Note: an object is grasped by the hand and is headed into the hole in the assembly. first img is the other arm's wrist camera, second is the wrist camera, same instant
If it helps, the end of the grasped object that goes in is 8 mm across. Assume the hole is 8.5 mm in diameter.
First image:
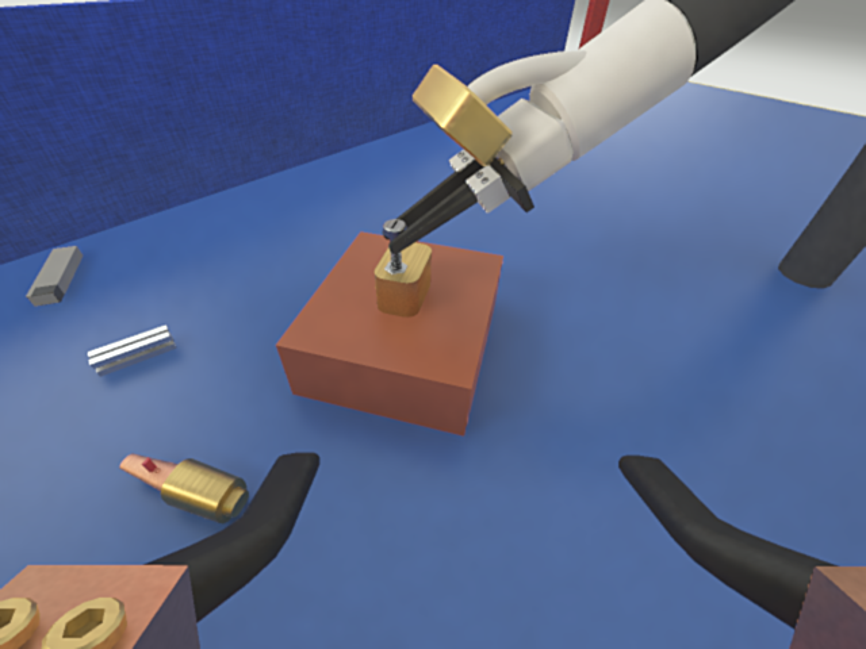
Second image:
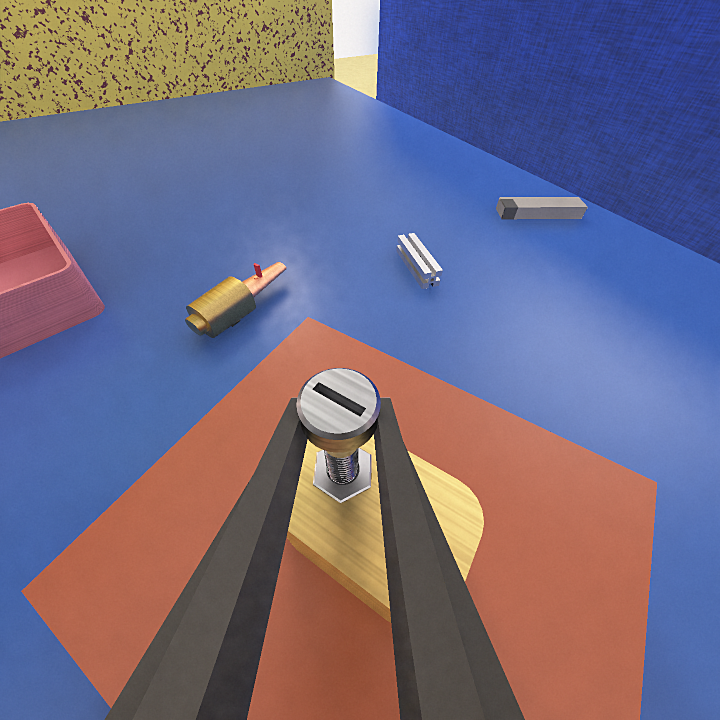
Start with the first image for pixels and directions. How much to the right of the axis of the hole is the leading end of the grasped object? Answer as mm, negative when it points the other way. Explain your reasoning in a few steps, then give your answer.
Bottom at (396, 266), hole at (396, 266)
Gap along the axis ≈ 0.2 mm
Pushed straight in, it lands at (396, 266)
Its miss has a component of 0.4 px right
Scale that way ≈ 1.42 px/mm
Offset = 0.4 / 1.42 = 0.3 mm
=> 0.3
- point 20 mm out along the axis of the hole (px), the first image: (395, 242)
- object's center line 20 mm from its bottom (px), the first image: (395, 242)
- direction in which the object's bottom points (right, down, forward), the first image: [-0.03, 0.73, 0.69]
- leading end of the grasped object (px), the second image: (342, 468)
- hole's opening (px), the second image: (342, 468)
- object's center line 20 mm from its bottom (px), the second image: (340, 432)
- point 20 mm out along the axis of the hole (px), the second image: (340, 432)
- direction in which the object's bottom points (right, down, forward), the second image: [-0.01, 0.63, 0.77]
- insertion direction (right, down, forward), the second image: [0.00, 0.63, 0.77]
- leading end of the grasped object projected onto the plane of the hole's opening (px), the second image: (342, 469)
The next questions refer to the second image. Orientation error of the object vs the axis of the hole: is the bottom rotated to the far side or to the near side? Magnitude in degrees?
0 degrees
